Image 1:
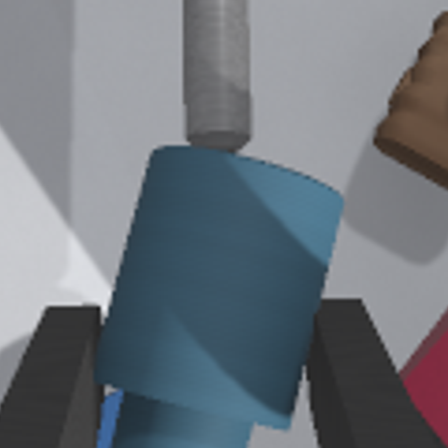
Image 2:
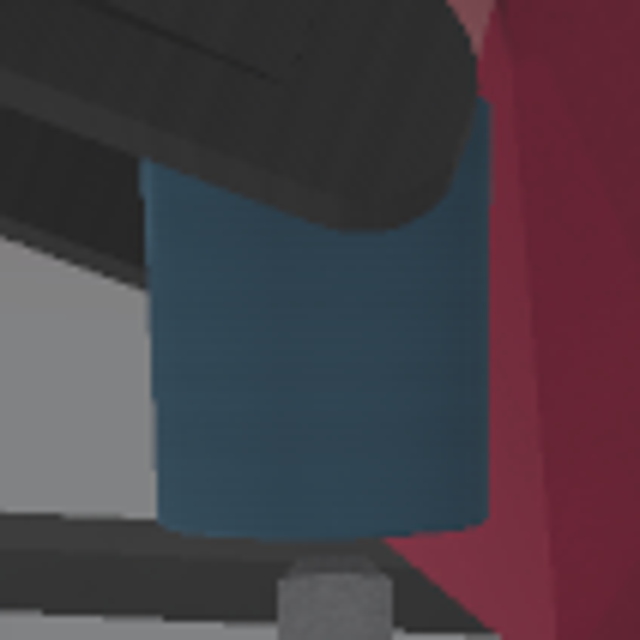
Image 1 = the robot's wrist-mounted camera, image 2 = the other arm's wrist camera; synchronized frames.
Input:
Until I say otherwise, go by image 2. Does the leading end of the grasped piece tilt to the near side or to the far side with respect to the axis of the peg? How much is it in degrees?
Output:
Far side, 16 degrees
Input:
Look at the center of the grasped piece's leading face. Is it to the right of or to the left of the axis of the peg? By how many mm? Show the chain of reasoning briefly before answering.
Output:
Leading end at [323, 523], peg at [333, 561]
Gap along the axis ≈ 2.5 mm
Pushed straight on, it lands at [324, 569]
Its miss has a component of 9.6 px left
Scale that way ≈ 18.71 px/mm
Offset = 9.6 / 18.71 = 0.5 mm
Final answer: Left, 0.5 mm
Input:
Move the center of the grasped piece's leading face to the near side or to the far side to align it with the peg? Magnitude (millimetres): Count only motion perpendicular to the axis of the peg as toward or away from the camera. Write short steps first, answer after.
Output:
Image 2: leading end at [323, 523], peg at [333, 561]
Image 1: leading end at [248, 176], peg at [218, 150]
Let g be the gap along the axis, d the offset away from image 2's camera, and s the offset to the right in image 2
s ≈ -0.5 mm
In image 2 it looks 2.0 mm out along the axis: 0.99 g - 0.16 d = 2.0
In image 1 it looks 2.6 mm across the axis (right is positive): 1.0 d - 0.01 s = 2.6
Solving: g = 2.4 mm, d = 2.6 mm
Final answer: Near side, 2.6 mm
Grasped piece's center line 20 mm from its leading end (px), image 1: [191, 396]
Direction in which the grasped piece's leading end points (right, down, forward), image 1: [0.24, -0.95, 0.18]
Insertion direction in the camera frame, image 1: [-0.03, -0.99, 0.17]
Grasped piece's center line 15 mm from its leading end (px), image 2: [318, 227]
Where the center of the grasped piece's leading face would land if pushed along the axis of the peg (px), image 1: [247, 149]
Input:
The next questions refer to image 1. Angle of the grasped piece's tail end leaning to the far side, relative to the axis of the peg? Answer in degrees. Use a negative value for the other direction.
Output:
0
